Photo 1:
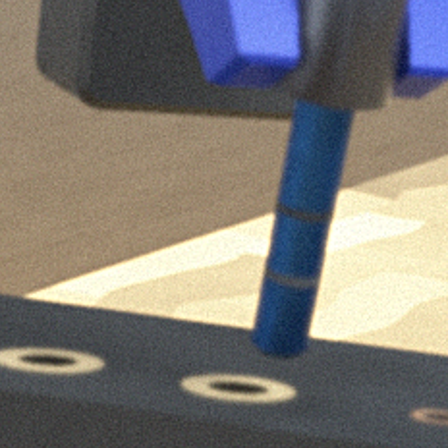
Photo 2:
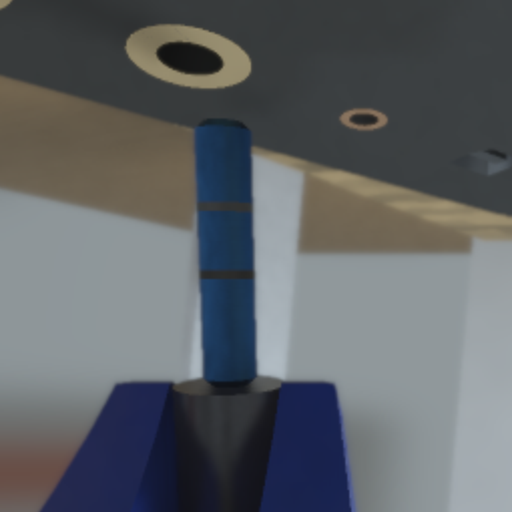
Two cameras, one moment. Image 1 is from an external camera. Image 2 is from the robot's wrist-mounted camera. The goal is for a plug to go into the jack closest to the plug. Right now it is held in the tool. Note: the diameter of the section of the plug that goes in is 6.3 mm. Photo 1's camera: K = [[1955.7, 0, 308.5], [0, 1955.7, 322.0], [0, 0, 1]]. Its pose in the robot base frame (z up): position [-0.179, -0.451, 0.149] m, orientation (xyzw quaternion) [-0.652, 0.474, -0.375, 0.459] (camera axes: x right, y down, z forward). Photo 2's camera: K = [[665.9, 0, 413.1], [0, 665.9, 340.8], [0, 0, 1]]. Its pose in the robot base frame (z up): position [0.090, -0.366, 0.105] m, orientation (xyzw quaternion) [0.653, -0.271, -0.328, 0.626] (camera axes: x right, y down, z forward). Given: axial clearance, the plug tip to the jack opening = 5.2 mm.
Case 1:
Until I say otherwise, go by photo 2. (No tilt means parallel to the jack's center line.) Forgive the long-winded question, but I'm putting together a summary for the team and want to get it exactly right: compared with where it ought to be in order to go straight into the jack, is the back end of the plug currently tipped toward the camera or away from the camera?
Away
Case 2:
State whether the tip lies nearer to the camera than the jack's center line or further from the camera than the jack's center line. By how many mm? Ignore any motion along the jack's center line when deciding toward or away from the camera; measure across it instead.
further, 3.3 mm
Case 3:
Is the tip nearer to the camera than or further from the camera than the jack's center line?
further
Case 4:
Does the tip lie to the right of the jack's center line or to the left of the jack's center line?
right
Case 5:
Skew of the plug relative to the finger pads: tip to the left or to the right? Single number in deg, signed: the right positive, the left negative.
0
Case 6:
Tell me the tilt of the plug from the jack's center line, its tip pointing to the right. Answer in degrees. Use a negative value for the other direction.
-4
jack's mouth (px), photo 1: (238, 388)
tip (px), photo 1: (277, 350)
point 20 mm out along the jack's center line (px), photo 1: (253, 210)
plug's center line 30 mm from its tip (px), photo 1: (328, 90)
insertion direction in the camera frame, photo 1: [-0.09, 0.98, 0.17]
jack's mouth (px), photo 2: (190, 58)
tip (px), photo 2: (222, 122)
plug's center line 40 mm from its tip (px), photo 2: (233, 465)
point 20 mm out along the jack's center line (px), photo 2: (183, 241)
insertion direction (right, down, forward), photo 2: [0.00, -0.99, 0.11]
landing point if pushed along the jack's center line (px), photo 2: (224, 78)
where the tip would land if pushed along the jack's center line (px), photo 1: (273, 396)
